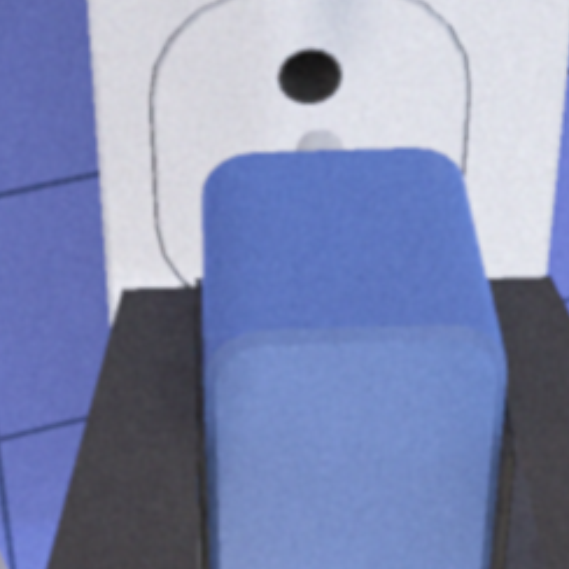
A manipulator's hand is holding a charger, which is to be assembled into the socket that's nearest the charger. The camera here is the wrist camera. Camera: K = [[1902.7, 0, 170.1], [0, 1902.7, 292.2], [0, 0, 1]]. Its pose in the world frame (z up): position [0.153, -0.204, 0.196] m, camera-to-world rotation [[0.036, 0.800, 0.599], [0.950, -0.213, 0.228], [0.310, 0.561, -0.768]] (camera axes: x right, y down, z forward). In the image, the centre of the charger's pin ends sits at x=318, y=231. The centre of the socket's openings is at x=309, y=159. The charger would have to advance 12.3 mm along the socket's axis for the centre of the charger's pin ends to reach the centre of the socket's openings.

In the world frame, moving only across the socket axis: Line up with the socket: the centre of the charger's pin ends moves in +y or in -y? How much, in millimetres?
0.0 mm
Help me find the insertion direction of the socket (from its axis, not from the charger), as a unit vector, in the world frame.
[0.00, 0.30, -0.95]
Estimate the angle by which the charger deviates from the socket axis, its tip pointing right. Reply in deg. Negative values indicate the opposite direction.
0
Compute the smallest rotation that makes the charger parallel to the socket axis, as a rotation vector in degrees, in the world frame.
[0, 0, 0]
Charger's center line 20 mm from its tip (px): x=332, y=364
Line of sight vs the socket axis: 33°
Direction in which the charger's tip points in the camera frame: [0.00, -0.60, 0.80]
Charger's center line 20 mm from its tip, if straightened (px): x=333, y=364
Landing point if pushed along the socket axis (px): x=309, y=160
